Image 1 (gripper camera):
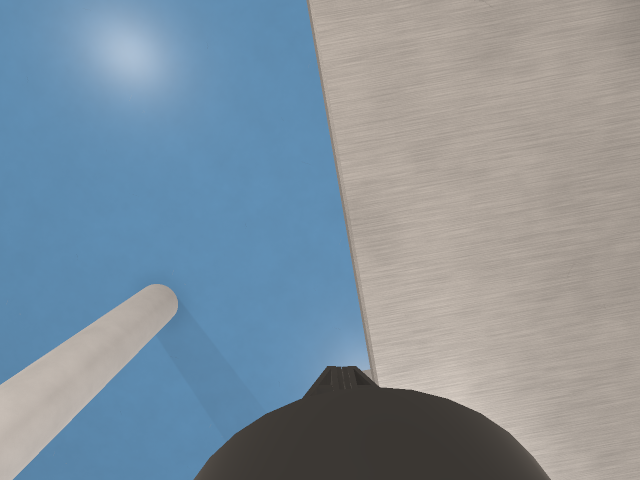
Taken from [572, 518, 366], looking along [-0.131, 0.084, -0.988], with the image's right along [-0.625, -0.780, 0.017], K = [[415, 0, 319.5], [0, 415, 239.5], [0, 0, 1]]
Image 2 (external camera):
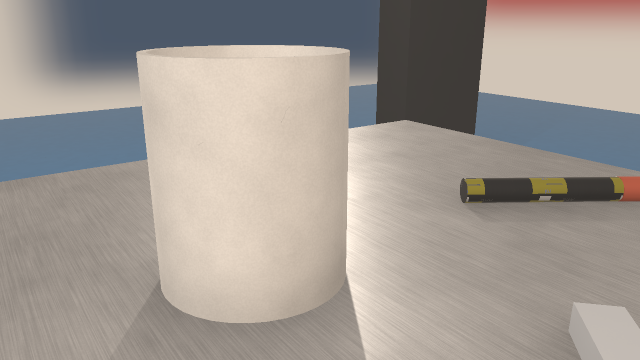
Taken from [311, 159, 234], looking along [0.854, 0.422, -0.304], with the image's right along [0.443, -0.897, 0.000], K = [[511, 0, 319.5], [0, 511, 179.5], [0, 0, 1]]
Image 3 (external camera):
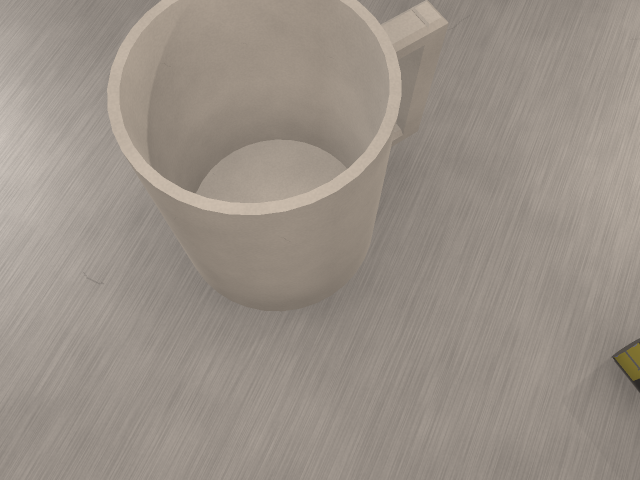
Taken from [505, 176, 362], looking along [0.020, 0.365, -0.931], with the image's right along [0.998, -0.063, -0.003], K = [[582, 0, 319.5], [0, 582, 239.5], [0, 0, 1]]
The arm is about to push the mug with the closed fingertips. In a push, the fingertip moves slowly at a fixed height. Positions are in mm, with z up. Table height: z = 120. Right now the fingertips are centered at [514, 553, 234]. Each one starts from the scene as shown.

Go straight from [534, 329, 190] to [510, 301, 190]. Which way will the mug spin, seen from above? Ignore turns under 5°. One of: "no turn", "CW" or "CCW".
no turn

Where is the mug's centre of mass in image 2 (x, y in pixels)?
[252, 180]

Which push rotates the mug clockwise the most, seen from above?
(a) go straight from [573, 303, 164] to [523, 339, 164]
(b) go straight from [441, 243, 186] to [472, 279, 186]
(b)
